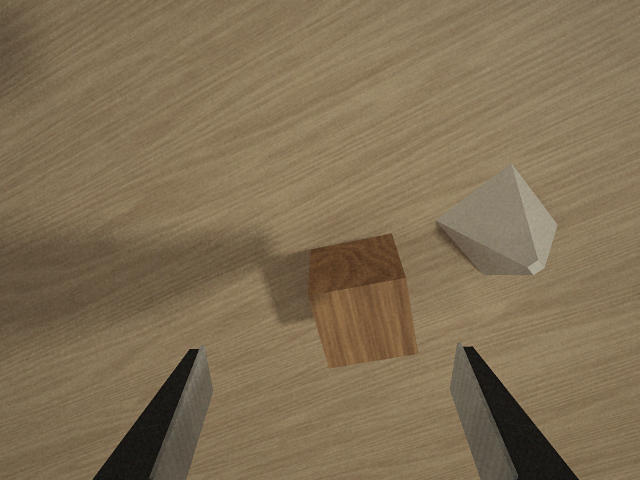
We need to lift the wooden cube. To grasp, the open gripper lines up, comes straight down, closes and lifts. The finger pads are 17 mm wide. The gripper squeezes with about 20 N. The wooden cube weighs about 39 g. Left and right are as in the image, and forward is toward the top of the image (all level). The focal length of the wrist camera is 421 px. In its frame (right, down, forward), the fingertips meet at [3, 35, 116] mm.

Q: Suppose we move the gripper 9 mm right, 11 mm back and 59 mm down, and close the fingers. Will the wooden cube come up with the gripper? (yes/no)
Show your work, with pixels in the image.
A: Open fingertips: [270, 285] and [432, 283]
Their height above the table: 37 mm
Way in: clear.
The fingers overlap it by 4 mm from their tips.
Width at the pads: 41 mm
Once gripped, the pads press on it about 5° from head-on.
Weight: about 39 g
Center of mass: [361, 298], 16 mm horizontally from the middle of where it's gripped
The pads can hold that.
Answer: yes
